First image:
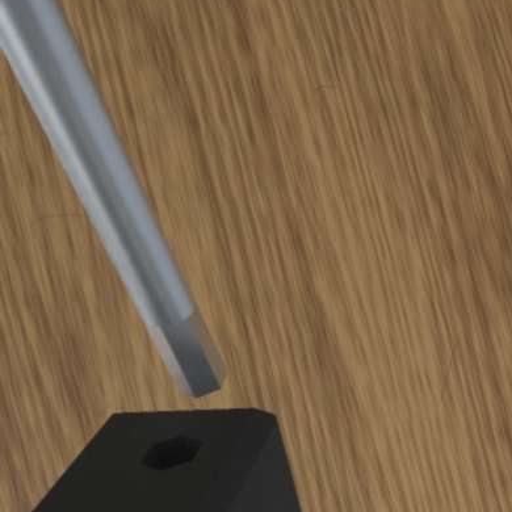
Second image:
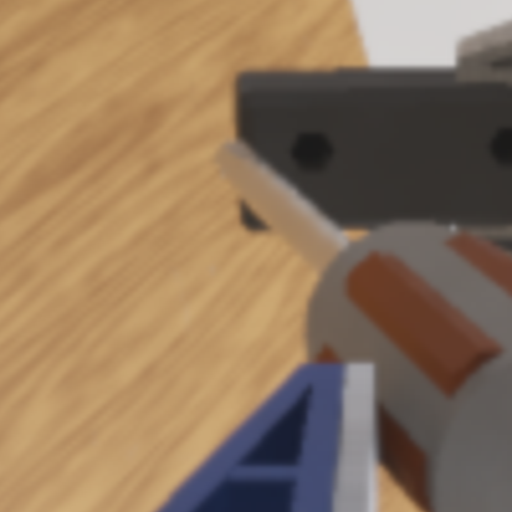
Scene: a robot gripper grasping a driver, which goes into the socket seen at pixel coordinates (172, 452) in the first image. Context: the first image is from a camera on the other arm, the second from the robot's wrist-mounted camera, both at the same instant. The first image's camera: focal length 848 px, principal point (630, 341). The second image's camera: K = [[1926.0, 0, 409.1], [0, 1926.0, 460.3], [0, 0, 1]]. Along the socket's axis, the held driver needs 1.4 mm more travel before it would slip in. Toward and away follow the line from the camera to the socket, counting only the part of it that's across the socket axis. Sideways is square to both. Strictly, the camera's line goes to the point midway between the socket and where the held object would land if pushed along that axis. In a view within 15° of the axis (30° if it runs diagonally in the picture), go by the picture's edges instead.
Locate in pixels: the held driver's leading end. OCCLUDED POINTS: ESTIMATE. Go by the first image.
(204, 383)
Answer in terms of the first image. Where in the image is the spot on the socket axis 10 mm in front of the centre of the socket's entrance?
(140, 363)
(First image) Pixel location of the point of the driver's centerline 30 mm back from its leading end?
(77, 121)
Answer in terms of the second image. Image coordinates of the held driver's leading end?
(230, 158)
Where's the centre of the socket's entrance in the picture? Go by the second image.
(312, 151)
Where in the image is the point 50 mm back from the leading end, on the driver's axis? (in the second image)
(350, 272)
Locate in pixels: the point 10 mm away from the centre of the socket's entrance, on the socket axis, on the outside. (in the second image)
(318, 170)
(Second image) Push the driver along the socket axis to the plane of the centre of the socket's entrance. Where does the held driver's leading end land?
(230, 156)
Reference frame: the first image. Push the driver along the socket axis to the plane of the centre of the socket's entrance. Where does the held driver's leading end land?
(208, 394)
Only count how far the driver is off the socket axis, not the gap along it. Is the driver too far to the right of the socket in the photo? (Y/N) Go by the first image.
Y
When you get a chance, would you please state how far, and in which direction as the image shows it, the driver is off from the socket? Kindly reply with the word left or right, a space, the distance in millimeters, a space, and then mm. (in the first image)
right 4.7 mm
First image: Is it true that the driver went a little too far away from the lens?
Yes
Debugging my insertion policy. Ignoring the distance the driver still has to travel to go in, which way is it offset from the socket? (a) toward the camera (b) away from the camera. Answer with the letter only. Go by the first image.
b
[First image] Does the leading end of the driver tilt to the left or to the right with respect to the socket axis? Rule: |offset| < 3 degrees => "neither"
Right
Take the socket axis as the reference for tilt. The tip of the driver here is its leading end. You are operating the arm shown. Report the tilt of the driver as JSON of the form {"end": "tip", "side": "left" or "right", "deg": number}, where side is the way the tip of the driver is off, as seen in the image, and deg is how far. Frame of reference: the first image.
{"end": "tip", "side": "right", "deg": 6}
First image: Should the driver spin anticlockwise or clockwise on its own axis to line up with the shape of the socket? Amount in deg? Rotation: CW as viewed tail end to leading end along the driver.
0 degrees
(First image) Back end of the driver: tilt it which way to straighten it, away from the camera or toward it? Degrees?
Away from the camera, 10°
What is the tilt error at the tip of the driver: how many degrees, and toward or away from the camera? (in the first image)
10° away from the camera
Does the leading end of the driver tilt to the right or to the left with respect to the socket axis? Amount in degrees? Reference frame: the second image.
Left, 12 degrees
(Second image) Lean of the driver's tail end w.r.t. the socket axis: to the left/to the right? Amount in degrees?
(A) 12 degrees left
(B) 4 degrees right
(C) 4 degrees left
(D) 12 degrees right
D
